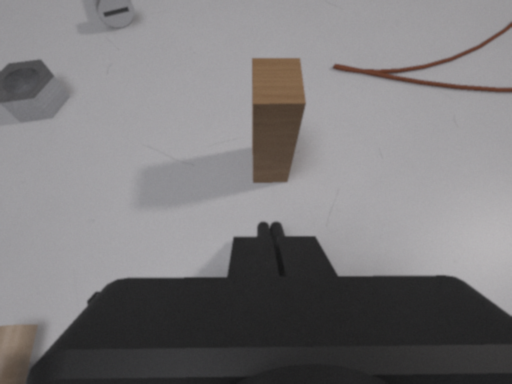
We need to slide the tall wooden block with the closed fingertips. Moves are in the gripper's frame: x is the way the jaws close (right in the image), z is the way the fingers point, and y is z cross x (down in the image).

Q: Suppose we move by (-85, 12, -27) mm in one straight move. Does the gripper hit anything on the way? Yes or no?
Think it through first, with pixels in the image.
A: Path of the gripper's tip: (269, 238) to (93, 285)
Height above the table: 12 mm to 25 mm
Nothing is in the way.
Answer: No
